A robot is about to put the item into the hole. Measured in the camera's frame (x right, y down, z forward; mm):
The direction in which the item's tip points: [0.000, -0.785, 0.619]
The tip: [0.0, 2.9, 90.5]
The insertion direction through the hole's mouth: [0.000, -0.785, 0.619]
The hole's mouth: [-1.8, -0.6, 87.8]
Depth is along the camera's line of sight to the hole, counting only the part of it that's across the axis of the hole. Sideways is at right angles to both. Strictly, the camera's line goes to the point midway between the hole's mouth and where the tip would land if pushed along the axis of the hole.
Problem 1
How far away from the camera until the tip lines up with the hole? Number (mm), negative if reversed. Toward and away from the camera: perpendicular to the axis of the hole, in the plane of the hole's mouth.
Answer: -4.3

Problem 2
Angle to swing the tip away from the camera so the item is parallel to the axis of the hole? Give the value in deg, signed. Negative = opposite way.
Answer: 0

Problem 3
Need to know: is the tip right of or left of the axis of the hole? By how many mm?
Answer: right, 1.8 mm
